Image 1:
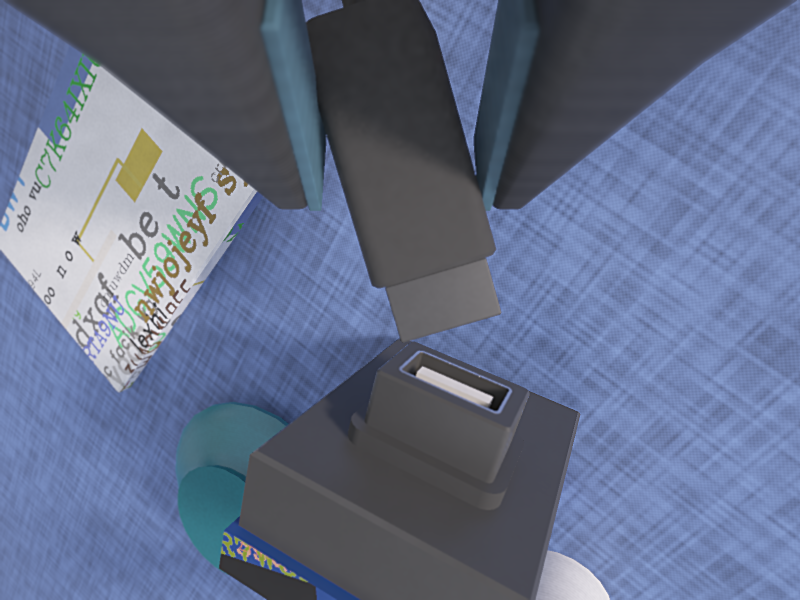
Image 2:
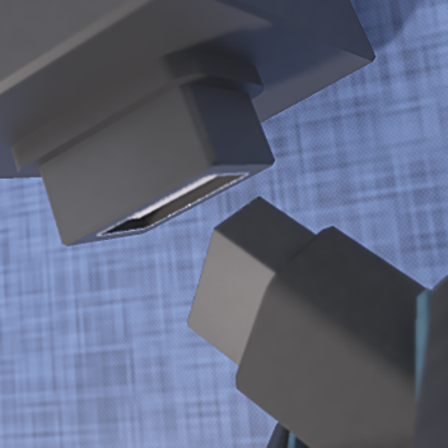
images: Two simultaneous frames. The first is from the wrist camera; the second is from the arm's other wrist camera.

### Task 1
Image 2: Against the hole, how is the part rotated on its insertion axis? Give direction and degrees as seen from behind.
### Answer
Anticlockwise 24.0°
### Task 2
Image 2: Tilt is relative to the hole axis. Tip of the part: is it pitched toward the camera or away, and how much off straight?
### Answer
Away, 17.9°
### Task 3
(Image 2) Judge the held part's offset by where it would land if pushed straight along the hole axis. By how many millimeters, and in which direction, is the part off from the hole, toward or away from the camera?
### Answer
2.0 mm toward the camera
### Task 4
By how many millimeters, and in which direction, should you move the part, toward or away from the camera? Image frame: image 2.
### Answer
2.0 mm away from the camera
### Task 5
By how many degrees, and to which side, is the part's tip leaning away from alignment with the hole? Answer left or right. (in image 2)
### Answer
29.5 degrees, left
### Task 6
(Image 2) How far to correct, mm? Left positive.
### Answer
2.6 mm
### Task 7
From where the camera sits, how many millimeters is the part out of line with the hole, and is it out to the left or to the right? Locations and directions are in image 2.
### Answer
2.6 mm, to the right
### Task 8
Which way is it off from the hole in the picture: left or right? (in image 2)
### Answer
Right
